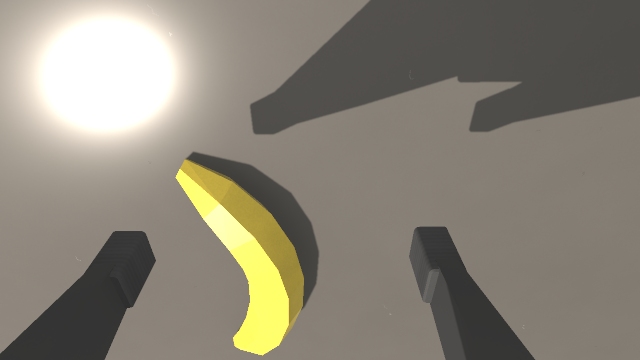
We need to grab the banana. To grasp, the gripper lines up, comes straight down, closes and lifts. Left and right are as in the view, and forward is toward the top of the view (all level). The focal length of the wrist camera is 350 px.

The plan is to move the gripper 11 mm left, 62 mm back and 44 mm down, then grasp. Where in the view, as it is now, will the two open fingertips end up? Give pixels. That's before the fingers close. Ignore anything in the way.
(198, 274) and (348, 272)

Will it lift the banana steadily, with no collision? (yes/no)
yes

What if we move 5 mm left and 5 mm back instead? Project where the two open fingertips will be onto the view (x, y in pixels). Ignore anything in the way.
(138, 259) and (390, 255)

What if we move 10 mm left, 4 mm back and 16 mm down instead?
(142, 221) and (366, 218)

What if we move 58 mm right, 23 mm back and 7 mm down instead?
(350, 278) and (565, 275)
